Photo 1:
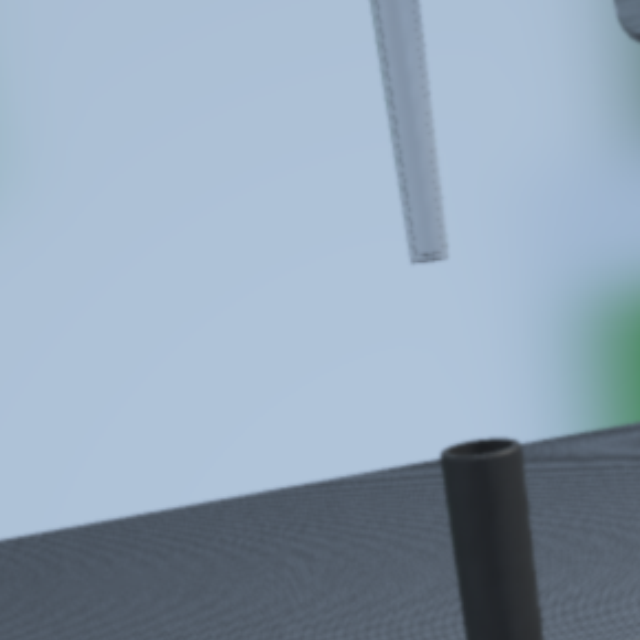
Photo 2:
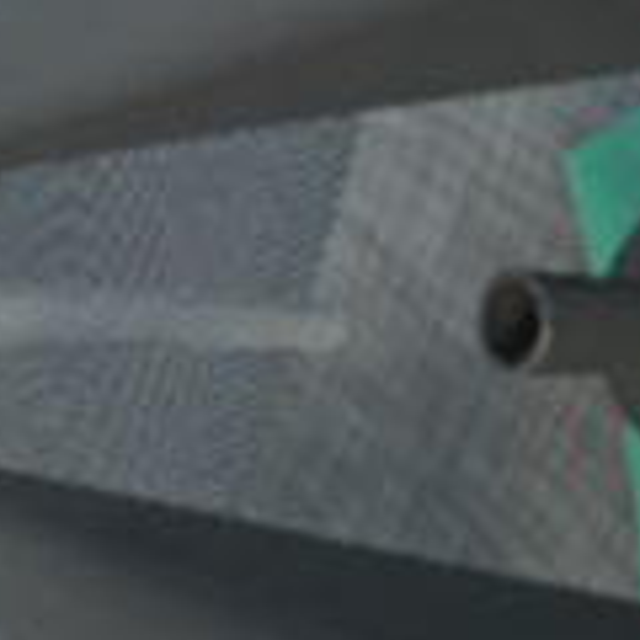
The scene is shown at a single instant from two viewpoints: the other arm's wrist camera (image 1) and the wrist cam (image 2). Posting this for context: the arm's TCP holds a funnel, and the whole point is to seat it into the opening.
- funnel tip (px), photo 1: (429, 260)
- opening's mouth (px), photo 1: (480, 447)
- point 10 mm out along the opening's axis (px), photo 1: (471, 381)
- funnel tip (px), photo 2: (332, 323)
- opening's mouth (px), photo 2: (510, 322)
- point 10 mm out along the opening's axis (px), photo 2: (462, 320)
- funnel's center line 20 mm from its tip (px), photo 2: (203, 321)
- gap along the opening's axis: 28.1 mm
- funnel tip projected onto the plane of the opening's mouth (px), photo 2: (478, 327)
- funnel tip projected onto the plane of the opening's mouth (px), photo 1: (456, 456)
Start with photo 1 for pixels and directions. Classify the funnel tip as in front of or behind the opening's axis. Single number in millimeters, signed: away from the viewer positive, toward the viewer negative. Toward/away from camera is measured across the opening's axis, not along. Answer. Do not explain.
-4.3
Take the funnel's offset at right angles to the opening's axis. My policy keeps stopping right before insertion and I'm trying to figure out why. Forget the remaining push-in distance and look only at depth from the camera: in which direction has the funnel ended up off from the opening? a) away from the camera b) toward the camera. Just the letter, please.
b
